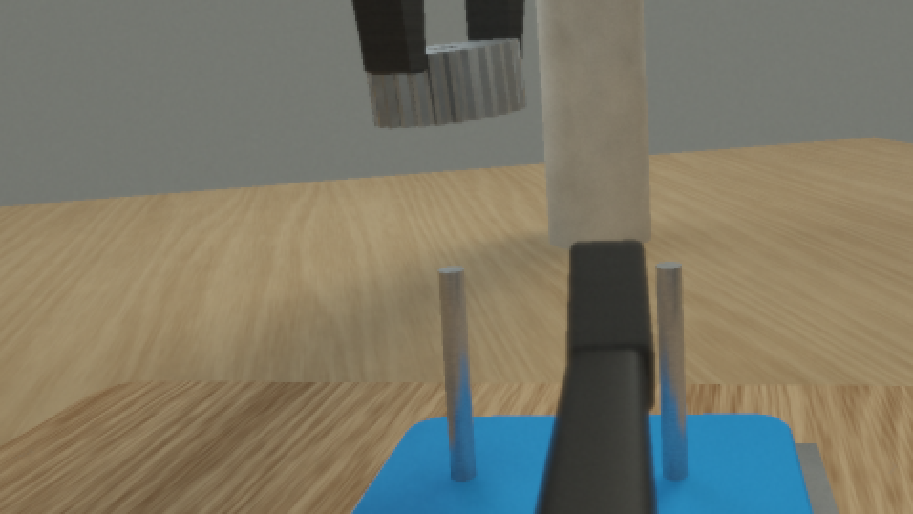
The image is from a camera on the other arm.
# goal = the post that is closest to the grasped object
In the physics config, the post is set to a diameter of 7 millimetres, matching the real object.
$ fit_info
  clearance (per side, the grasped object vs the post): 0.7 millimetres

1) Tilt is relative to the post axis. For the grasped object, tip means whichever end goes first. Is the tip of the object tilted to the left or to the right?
The tip is tilted to the right.

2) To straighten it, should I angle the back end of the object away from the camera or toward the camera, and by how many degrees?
Away from the camera, 2 degrees

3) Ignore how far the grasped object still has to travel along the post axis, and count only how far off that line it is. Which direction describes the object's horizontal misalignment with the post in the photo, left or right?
Right
